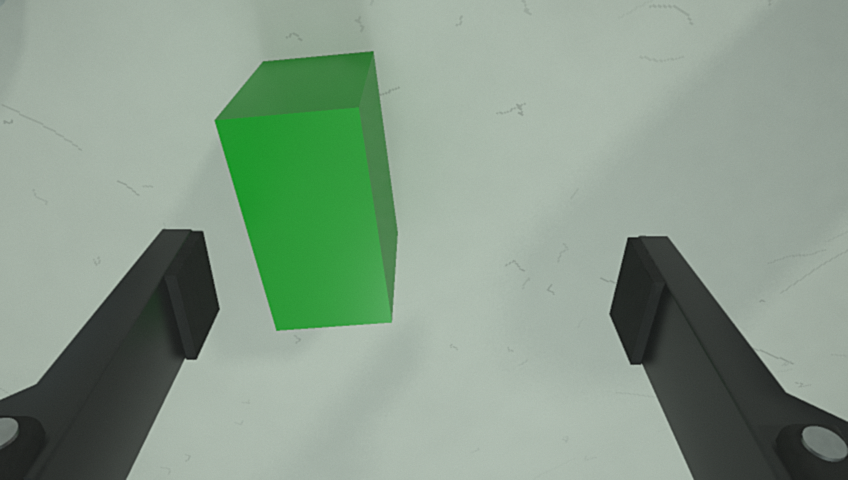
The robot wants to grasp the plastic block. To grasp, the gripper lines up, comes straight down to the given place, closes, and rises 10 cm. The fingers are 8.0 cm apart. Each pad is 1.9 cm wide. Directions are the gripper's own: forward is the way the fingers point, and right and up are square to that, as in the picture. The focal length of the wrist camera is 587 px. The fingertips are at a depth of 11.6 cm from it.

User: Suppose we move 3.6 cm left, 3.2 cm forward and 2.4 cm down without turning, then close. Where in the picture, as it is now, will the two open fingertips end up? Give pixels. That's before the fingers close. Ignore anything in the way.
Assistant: (126, 274) and (429, 278)

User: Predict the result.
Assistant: It's held firmly, and lifts cleanly.
